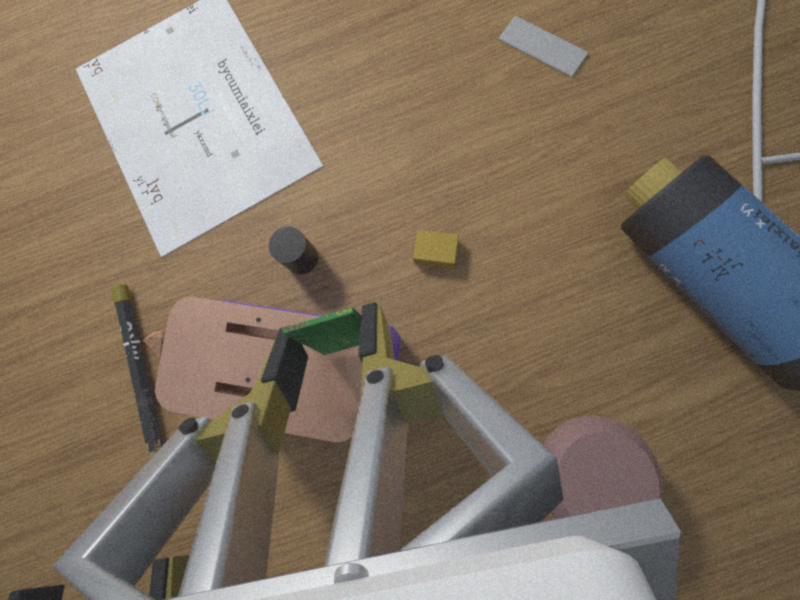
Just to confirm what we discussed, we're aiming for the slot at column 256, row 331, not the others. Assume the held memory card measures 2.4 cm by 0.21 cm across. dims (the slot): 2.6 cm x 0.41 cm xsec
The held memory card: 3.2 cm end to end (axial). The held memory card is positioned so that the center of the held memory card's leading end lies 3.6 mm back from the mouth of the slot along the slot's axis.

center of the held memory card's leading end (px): (353, 344)
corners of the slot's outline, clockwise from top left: (226, 321), (288, 331), (286, 342), (225, 332)
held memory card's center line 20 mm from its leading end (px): (332, 330)
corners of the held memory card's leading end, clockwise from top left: (323, 350), (382, 333), (383, 338), (324, 355)
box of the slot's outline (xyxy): [225, 321, 288, 342]
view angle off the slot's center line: 24.3°
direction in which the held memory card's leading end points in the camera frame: [0.25, 0.33, 0.91]
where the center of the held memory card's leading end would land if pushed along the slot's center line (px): (355, 344)
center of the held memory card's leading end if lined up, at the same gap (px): (252, 331)
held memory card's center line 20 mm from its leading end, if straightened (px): (340, 345)

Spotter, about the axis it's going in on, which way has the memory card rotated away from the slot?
Counterclockwise

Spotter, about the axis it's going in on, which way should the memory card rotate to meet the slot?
Clockwise

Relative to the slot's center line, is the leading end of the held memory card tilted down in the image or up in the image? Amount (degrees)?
14.5° down

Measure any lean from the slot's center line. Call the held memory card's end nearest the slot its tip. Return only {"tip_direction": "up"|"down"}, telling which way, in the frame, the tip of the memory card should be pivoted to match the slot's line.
{"tip_direction": "up"}

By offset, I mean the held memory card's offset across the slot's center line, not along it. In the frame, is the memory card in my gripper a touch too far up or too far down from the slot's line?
down

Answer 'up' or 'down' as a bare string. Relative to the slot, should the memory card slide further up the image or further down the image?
up

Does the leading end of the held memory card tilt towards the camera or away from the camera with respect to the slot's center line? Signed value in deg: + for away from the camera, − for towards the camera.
-9.2

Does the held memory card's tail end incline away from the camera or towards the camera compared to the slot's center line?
away

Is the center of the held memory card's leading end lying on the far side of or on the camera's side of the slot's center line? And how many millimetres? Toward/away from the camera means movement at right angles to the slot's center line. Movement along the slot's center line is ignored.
39.9 mm to the camera's side

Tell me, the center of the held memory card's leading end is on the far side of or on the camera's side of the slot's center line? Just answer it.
camera's side
